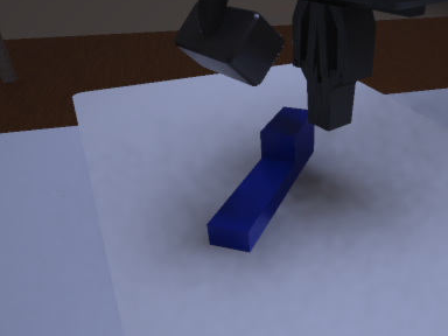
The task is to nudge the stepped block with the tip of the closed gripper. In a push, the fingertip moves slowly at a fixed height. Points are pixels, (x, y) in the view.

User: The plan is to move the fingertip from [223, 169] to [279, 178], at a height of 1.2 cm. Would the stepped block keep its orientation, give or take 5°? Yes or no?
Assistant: No
